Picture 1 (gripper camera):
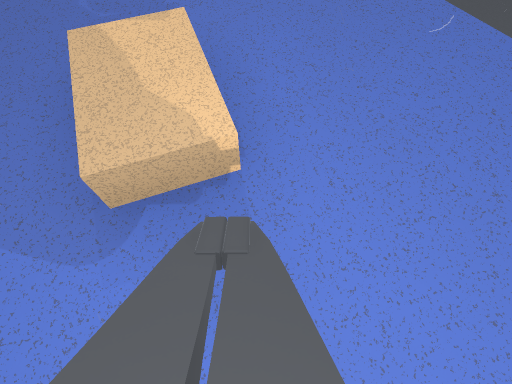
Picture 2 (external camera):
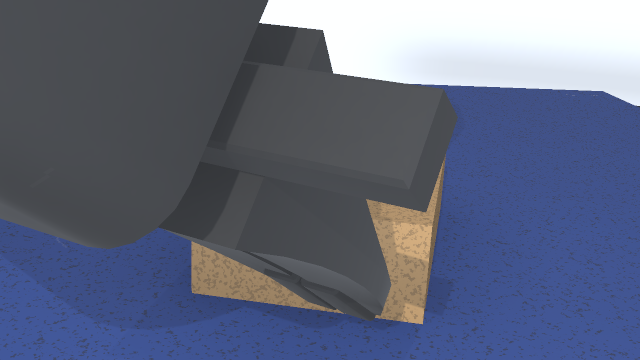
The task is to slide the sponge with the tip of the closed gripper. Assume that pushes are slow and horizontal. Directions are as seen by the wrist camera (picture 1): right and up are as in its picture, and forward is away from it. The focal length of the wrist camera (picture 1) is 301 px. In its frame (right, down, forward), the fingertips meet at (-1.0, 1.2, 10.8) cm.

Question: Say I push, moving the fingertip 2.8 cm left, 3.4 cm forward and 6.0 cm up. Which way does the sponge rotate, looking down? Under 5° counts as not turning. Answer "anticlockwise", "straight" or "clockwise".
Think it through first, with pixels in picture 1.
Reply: The push goes from (227, 224) to (175, 88).
In picture 1, it goes mostly up.
The center of mass is at (150, 97). Projected to the push's height, it's at (145, 83).
The push's line passes right of the center of mass.
Pushing up, right of the center of mass, turns it counterclockwise.
Answer: anticlockwise
